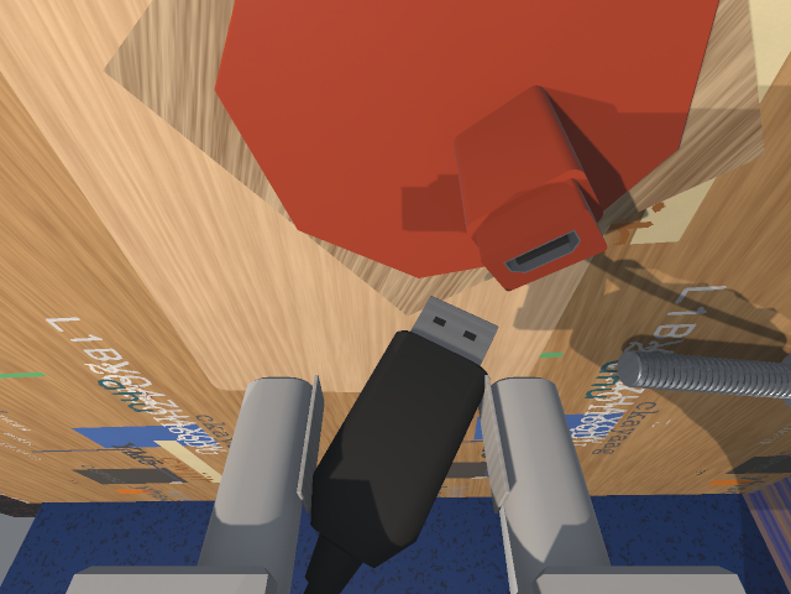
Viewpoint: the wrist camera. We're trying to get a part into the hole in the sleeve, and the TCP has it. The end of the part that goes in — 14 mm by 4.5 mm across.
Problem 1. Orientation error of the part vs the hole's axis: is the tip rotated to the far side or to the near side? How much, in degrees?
3° to the near side

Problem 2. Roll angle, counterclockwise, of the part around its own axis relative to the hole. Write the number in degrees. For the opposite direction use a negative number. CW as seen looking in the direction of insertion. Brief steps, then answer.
Across its tip, its midline runs from (430, 300) to (497, 330)
Matched to the hole, that would run from (436, 312) to (493, 317)
So it's rolled about 38° clockwise
Answer: -38

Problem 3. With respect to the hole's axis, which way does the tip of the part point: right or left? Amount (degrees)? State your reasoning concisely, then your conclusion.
Tip at (463, 315)
30 mm back along its center line: (387, 460)
If it were straight, that would be at (482, 477)
The difference has a component of 96.5 px left
At about 6.2 px/mm, that's 96.5 / 6.2 = 15.6 mm
Its rear end leans asin(15.6 / 30) = 31° that way, so its tip points right
Answer: 31° right

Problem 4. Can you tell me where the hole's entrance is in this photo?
(543, 254)

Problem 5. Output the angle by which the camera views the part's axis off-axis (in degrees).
65

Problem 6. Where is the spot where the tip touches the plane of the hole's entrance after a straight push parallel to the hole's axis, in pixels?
(457, 263)

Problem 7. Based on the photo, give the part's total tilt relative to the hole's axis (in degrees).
31
